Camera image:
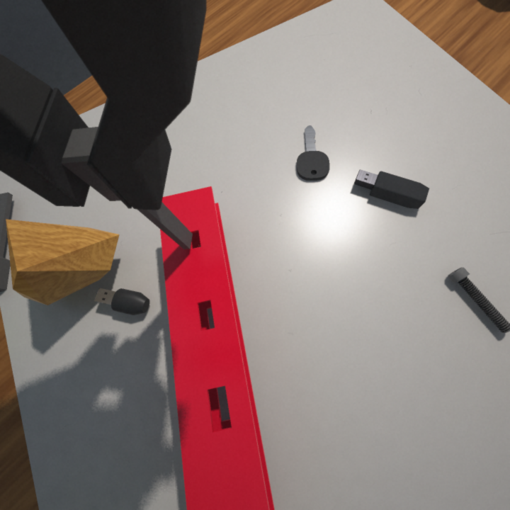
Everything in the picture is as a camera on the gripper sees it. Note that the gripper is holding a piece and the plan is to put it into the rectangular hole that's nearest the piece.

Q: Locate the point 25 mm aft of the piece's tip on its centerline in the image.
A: (164, 219)

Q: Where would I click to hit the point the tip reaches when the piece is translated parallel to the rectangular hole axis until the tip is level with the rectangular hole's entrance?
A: (189, 243)

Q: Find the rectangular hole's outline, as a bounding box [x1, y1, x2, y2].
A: [189, 230, 200, 248]

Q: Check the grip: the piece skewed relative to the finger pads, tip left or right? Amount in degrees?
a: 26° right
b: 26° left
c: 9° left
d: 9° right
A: d

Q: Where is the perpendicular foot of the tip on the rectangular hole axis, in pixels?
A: (193, 237)

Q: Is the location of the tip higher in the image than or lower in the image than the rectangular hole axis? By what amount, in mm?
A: 2 mm lower

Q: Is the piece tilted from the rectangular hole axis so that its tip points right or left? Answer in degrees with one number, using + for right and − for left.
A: 6

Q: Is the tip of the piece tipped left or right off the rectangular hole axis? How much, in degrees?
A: 6° right

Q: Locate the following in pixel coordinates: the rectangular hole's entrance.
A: (195, 239)

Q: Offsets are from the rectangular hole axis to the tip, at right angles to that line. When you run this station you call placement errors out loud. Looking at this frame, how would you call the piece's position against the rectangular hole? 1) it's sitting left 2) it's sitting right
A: 1

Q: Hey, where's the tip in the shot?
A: (188, 241)

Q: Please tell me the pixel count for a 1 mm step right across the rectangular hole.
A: 1.9

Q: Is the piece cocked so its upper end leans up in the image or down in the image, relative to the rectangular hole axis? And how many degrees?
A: 1° up

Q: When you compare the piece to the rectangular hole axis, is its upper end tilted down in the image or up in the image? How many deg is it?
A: 1° up

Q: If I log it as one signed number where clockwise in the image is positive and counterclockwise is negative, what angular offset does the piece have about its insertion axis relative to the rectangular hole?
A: 15°

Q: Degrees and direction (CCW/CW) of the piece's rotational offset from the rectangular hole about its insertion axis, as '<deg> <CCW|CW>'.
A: 15 CW

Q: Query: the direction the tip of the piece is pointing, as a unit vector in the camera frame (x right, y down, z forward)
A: [0.19, 0.34, 0.92]
